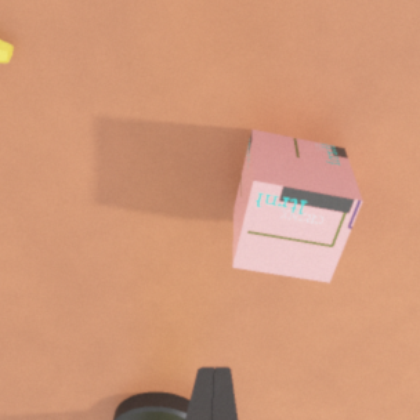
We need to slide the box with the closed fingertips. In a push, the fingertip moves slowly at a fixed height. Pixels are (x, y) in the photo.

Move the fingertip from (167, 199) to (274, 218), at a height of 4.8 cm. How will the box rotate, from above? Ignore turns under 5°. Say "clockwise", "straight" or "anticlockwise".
straight
